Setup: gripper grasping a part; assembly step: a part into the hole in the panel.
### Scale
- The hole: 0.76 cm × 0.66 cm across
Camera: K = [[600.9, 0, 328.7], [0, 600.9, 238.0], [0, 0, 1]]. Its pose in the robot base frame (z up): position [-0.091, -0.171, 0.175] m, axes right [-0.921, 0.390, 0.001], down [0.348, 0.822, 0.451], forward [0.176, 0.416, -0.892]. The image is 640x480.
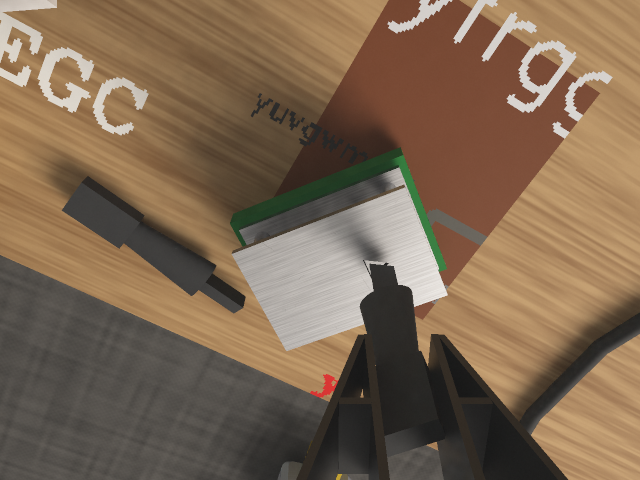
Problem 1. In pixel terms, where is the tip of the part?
(380, 270)

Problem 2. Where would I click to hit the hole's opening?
(374, 268)

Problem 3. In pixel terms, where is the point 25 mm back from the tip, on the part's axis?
(390, 321)

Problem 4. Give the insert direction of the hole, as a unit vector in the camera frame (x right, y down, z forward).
[0.00, -0.45, 0.89]

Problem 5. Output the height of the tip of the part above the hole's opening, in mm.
1.9

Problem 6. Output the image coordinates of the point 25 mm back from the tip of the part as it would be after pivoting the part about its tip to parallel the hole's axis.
(387, 321)

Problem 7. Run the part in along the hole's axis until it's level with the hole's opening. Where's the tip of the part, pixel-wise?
(379, 267)

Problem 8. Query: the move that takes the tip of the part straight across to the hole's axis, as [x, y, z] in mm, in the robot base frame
[1.4, -0.3, 0.0]

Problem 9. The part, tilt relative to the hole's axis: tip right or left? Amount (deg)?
1° left

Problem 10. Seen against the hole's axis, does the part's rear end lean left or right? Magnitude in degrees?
1° right

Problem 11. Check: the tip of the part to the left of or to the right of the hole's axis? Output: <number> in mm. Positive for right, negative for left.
1.4

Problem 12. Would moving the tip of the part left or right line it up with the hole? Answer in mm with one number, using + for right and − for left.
-1.4

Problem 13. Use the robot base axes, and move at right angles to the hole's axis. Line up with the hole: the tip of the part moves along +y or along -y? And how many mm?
0.3 mm -y

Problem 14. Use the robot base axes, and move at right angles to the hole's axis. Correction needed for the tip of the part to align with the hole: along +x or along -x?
+x

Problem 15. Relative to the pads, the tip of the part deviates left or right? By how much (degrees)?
1° left

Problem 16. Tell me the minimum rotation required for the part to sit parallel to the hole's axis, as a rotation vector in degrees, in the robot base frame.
[1, 1, 0]

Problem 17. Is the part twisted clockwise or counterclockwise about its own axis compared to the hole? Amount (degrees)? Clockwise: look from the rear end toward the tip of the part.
0°

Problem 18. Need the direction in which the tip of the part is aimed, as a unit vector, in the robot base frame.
[0.02, -0.01, -1.00]
